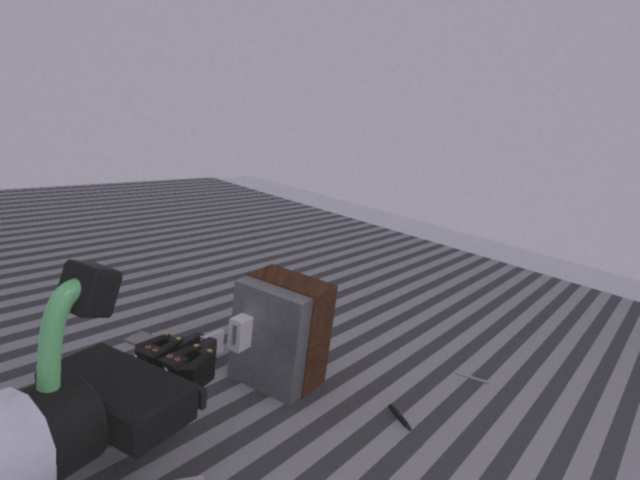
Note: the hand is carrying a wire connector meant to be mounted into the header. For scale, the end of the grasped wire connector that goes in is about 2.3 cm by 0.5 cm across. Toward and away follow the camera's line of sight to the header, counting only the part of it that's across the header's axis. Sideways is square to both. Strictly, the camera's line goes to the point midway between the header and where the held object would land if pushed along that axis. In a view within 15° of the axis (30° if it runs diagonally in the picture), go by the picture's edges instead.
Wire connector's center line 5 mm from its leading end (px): (218, 341)
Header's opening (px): (233, 336)
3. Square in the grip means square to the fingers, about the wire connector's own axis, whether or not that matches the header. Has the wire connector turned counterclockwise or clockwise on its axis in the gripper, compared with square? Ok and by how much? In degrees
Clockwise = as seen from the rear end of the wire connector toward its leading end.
0°
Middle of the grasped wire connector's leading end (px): (222, 340)
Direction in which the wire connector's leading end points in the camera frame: [0.56, -0.17, 0.81]
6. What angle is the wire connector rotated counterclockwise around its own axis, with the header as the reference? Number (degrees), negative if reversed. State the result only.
2
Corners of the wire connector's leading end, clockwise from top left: (220, 328), (224, 329), (223, 351), (219, 350)
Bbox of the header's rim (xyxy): [230, 324, 236, 347]
